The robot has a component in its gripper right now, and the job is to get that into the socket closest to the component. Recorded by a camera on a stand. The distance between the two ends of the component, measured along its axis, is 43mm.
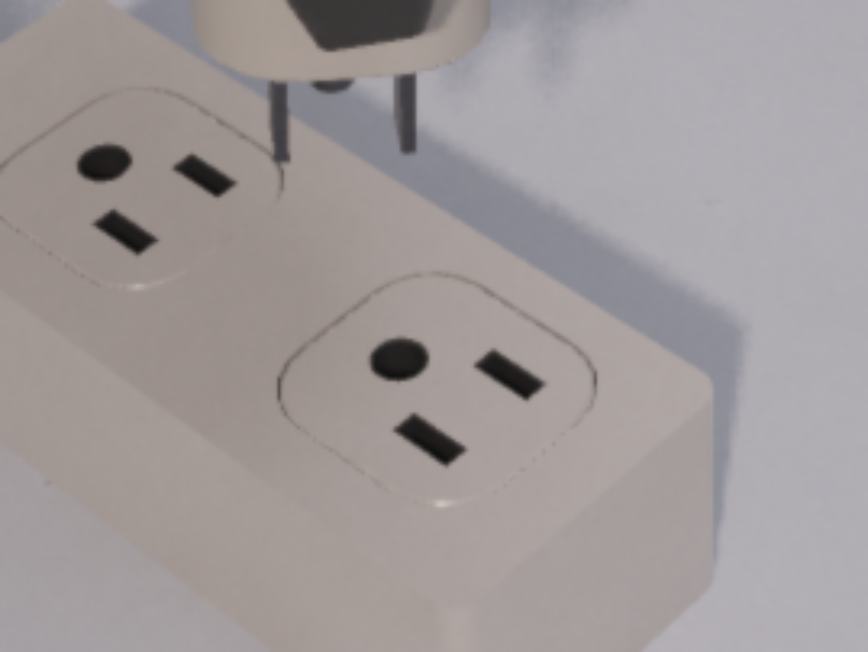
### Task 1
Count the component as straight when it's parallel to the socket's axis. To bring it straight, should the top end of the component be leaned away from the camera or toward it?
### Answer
Lean it 7 degrees toward the camera.

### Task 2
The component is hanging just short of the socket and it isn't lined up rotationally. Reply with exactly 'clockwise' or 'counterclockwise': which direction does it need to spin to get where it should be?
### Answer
counterclockwise

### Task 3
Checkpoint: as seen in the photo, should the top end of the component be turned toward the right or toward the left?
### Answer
left

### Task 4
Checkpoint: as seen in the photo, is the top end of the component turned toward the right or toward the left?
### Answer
right

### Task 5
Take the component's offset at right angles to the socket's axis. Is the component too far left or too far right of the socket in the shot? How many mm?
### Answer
Left, 7.5 mm

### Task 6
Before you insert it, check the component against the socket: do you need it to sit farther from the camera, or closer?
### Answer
Closer
